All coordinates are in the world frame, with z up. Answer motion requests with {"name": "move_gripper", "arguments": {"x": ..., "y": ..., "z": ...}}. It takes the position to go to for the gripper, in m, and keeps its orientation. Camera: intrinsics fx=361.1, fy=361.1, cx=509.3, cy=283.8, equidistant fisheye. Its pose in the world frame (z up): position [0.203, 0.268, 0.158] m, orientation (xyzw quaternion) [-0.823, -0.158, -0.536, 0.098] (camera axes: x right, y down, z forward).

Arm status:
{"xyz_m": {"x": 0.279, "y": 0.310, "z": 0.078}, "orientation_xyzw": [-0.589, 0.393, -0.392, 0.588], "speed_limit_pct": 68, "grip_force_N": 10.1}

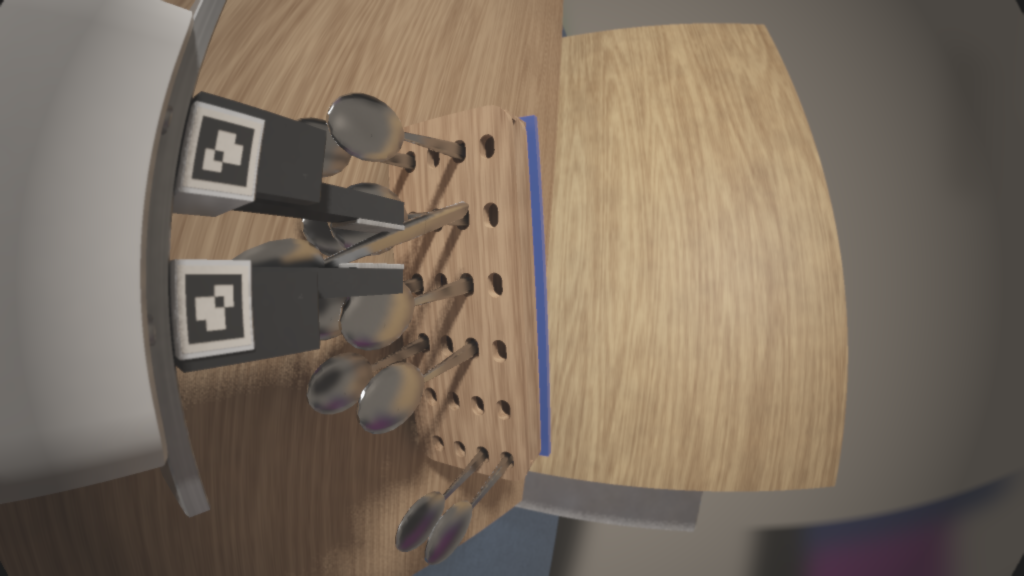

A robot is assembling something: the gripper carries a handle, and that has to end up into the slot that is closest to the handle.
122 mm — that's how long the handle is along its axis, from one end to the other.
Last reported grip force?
10.1 N
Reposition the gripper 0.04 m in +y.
{"name": "move_gripper", "arguments": {"x": 0.279, "y": 0.350, "z": 0.078}}
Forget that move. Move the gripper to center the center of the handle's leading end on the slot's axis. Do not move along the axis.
{"name": "move_gripper", "arguments": {"x": 0.280, "y": 0.308, "z": 0.078}}
